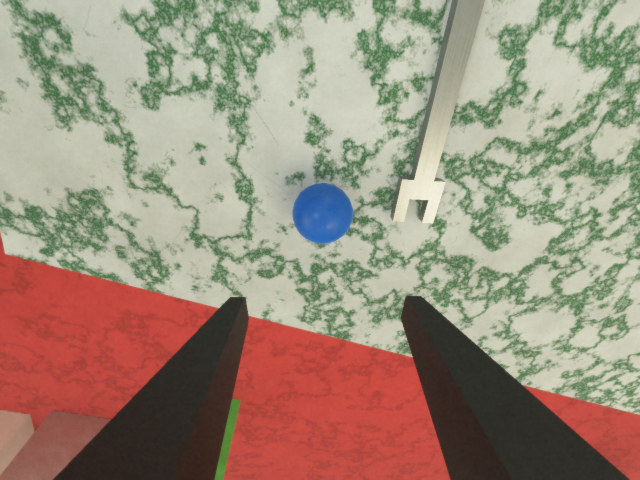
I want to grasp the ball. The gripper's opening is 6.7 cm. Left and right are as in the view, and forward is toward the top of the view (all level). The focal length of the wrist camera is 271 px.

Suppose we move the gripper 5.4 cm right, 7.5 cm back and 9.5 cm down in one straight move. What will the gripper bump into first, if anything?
Nothing

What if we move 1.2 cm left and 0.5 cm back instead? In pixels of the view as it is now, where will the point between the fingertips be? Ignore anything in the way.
[297, 316]

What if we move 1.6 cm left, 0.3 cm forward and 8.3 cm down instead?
[296, 217]

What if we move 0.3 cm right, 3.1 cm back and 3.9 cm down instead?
[328, 298]

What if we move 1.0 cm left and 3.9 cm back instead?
[305, 365]

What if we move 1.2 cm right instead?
[353, 306]

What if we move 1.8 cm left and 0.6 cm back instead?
[284, 318]

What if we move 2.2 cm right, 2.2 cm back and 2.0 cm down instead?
[364, 311]

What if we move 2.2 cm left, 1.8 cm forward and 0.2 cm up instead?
[271, 277]
